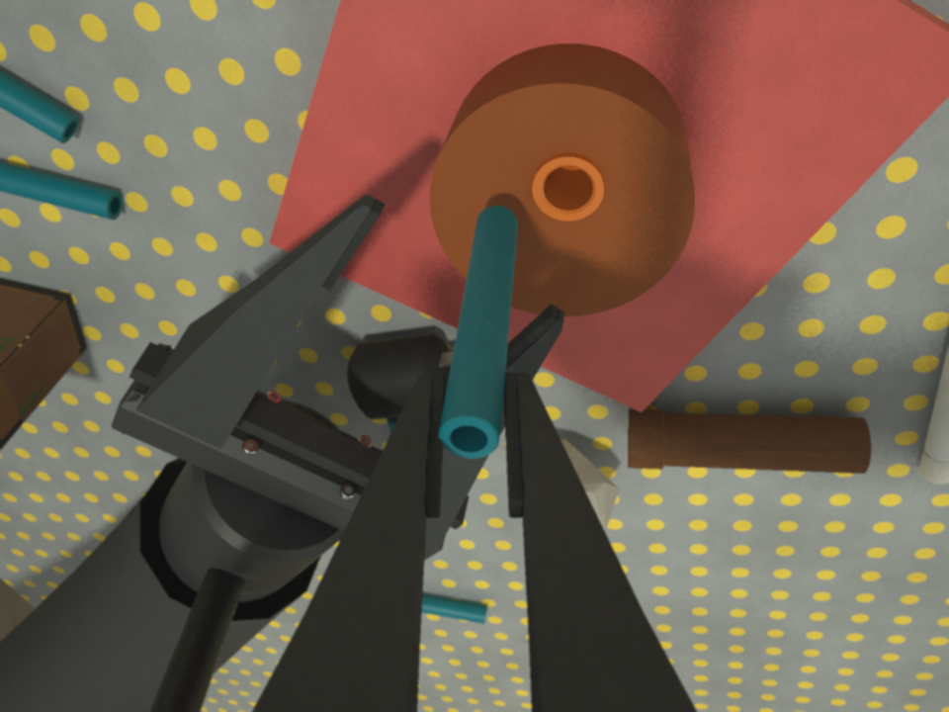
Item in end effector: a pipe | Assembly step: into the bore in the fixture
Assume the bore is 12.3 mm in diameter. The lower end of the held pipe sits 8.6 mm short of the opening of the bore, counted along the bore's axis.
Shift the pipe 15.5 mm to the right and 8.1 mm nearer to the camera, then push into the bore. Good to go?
Not yet. Swing the pipe's tail end 4° to the left and 3° further from the camera, pivoting on its tip. Then make that move, and guide it straight in.
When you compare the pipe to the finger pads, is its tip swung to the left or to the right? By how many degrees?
right, 5°
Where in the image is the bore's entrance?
[567, 190]
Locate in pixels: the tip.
[497, 224]
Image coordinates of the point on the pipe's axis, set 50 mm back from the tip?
[480, 351]
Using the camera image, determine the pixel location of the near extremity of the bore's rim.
[573, 167]
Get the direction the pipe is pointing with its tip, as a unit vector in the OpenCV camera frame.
[0.09, -0.64, 0.77]
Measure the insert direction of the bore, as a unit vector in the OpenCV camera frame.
[0.16, -0.67, 0.73]
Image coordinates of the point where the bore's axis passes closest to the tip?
[565, 207]
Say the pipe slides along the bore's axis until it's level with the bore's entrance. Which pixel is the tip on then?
[501, 206]
